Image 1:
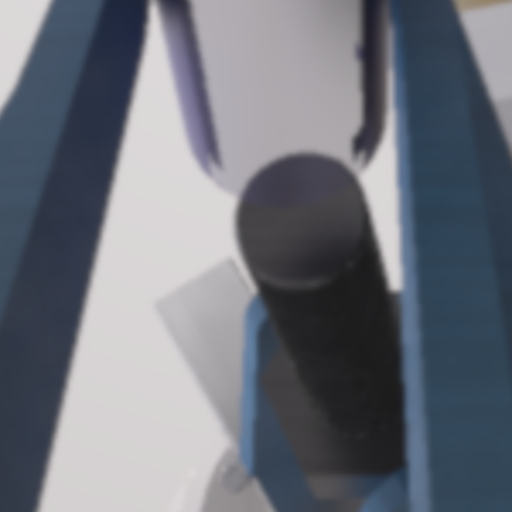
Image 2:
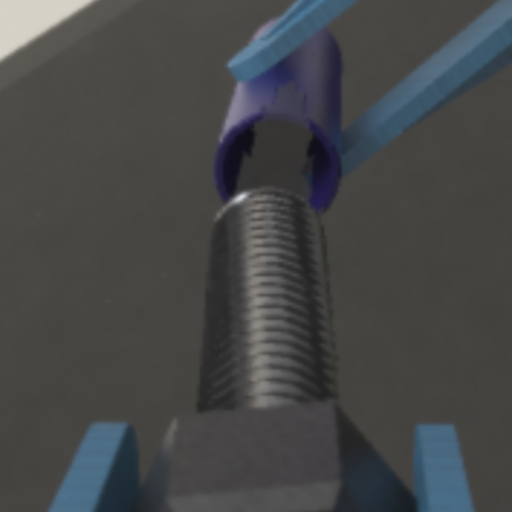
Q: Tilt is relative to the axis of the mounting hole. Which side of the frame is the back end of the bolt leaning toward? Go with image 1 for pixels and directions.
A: Right
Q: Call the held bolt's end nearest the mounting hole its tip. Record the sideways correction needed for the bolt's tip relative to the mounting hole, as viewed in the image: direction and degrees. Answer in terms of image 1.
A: Right, 6°
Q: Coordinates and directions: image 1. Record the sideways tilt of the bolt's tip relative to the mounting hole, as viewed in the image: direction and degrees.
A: Left, 6°
